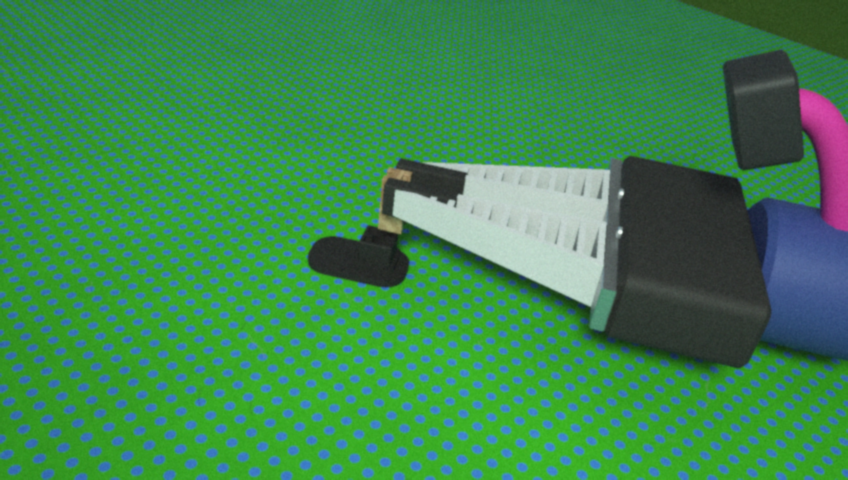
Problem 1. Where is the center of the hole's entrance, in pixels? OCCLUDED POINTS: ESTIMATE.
[379, 236]
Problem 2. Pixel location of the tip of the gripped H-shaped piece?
[392, 225]
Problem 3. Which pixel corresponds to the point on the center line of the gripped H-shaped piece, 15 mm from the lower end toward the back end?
[395, 199]
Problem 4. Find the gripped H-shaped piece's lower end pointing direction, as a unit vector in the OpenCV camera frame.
[-0.11, 0.80, 0.59]
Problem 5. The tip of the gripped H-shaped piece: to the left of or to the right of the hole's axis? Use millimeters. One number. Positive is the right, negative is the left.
6.0
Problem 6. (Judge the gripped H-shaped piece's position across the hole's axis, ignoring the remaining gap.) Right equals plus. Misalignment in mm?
6.0 mm
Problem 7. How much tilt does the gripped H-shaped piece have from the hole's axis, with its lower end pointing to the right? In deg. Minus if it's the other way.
0.3
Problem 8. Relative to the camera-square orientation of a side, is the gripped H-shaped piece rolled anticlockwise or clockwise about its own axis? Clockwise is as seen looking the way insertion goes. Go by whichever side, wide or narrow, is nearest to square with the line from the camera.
Clockwise
